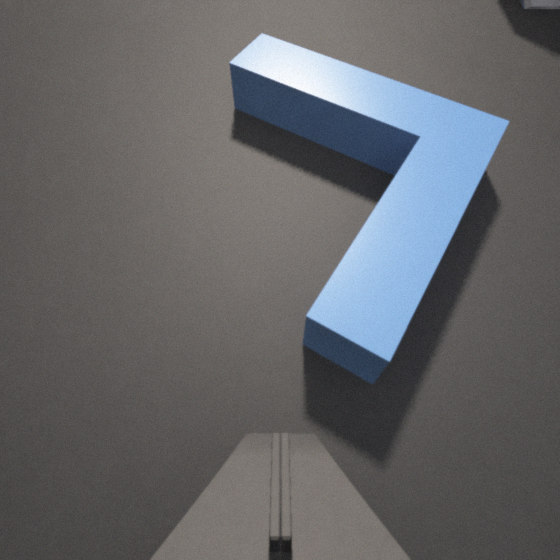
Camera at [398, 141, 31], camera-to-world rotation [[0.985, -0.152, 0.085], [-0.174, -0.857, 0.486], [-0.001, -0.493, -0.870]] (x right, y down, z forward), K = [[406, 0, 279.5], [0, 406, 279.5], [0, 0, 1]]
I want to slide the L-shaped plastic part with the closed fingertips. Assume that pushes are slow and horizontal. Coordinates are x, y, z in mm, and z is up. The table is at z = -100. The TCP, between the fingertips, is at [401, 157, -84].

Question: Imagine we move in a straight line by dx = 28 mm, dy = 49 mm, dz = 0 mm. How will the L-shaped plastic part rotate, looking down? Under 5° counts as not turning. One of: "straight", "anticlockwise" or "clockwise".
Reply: straight
